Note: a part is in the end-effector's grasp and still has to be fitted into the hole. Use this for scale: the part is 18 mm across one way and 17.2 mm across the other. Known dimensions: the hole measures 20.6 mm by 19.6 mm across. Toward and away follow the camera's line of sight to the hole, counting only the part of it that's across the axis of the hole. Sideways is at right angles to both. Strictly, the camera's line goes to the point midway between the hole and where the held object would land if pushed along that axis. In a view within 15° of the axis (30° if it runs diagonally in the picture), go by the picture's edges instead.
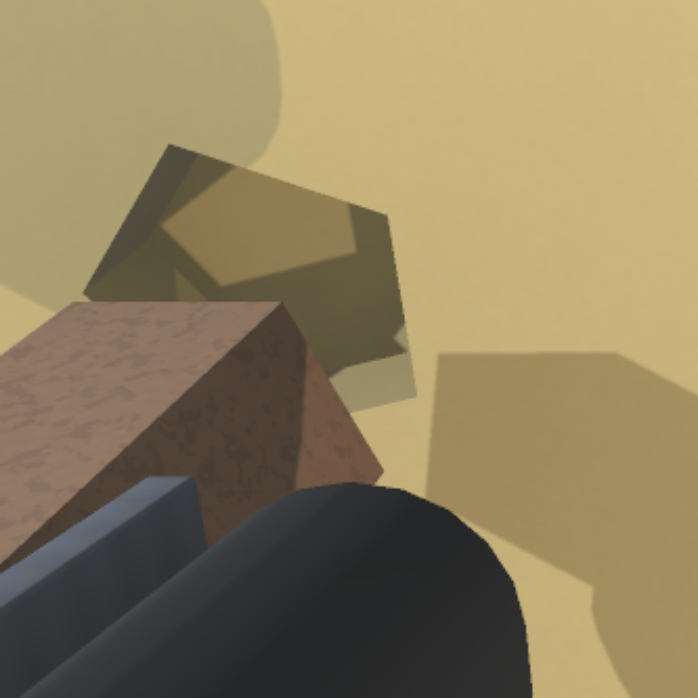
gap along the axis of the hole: 11 mm
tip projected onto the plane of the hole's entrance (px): [303, 327]
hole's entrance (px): [260, 301]

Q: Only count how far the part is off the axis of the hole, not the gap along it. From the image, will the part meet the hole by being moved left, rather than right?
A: Yes

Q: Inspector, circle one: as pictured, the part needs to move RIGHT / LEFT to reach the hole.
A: Left
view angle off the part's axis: 40.8°
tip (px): [212, 426]

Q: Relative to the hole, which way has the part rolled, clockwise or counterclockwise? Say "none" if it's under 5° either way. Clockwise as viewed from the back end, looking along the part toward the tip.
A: counterclockwise

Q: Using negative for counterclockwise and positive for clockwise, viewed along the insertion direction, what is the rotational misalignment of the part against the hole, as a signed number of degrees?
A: -21.1°

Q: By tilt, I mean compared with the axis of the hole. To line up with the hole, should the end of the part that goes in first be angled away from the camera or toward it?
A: toward

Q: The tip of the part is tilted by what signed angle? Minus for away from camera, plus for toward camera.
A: -1.6°

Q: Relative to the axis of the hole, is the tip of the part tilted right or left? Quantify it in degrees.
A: right, 1.5°
